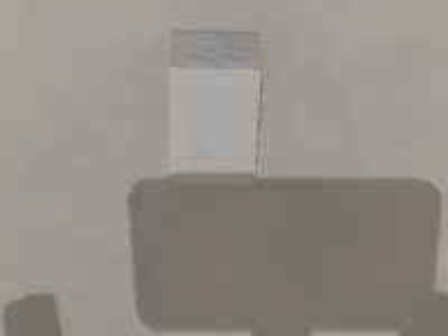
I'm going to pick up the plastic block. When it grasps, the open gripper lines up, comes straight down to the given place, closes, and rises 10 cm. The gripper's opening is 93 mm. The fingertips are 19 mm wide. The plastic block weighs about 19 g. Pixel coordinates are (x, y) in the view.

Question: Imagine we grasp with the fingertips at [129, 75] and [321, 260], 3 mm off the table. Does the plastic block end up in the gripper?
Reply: No
